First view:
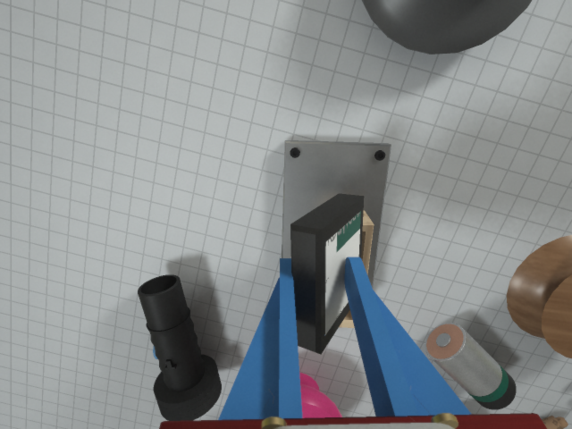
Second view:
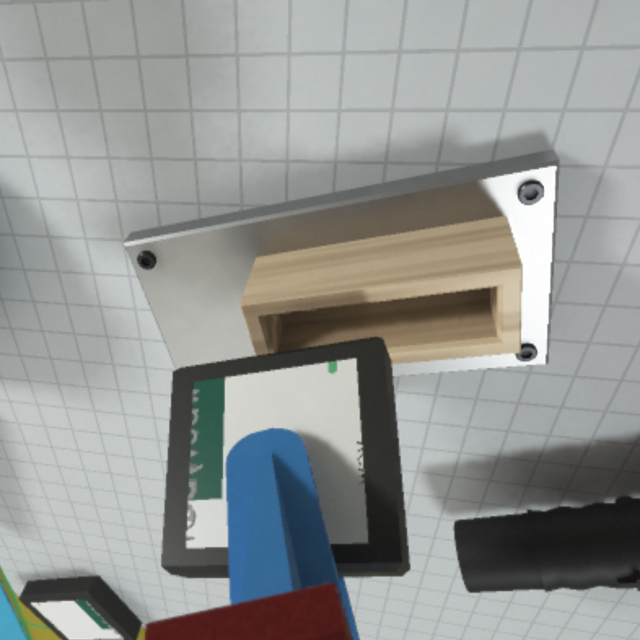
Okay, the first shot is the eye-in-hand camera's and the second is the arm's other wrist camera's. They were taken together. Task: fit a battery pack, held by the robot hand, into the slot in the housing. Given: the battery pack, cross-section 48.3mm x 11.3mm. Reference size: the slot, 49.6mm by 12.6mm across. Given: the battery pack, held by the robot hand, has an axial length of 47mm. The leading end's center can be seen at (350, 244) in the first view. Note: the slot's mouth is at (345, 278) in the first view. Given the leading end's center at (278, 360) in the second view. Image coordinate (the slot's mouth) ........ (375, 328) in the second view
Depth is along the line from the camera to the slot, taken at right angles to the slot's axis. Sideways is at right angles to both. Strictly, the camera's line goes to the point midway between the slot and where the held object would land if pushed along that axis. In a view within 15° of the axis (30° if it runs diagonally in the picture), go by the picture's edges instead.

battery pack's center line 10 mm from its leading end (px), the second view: (278, 401)
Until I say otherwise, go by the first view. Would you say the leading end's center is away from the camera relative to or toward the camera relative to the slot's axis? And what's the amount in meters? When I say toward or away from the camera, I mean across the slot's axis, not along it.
0.0203 m toward
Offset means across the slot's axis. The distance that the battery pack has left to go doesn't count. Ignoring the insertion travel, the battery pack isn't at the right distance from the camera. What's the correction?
Move it farther from the camera.
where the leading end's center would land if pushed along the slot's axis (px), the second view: (282, 341)
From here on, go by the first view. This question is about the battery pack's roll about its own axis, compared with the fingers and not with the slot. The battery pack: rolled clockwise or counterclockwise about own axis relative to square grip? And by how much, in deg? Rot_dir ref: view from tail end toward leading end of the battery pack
1 degree counterclockwise
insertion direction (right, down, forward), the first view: [0.04, -0.31, 0.95]
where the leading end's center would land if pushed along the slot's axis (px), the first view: (348, 238)
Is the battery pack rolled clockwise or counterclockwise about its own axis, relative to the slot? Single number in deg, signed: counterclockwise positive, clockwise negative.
+3
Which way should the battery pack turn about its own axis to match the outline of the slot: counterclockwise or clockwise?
clockwise
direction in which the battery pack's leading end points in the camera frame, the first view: [0.51, -0.29, 0.81]
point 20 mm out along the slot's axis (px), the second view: (373, 385)
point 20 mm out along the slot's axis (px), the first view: (352, 301)
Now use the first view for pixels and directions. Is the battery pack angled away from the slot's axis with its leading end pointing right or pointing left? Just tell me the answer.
right
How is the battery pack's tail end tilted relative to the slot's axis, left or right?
left
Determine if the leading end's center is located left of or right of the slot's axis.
right
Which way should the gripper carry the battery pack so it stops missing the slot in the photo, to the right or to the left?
It should carry it to the left.
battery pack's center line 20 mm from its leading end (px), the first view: (334, 262)
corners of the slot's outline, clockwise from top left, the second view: (262, 318), (497, 289), (498, 339), (274, 361)
